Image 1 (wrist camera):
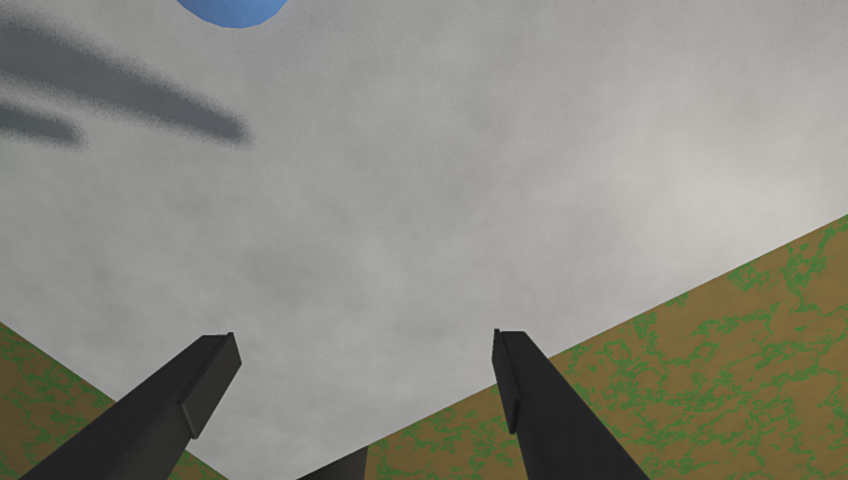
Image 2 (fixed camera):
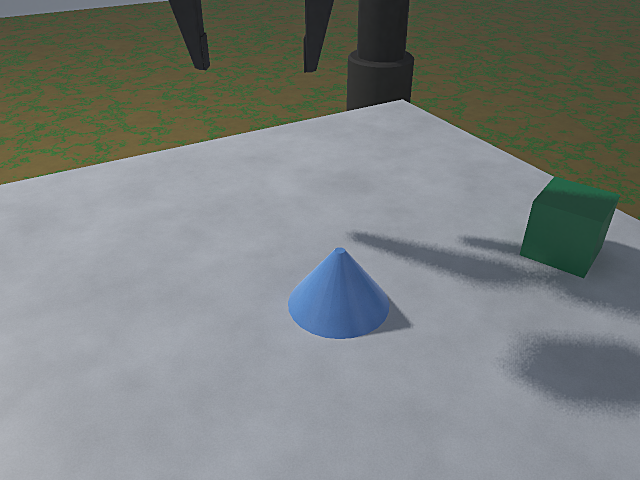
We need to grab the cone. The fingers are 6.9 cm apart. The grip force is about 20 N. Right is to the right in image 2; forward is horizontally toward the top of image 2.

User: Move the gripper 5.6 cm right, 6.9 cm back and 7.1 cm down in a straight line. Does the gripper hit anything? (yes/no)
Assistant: no
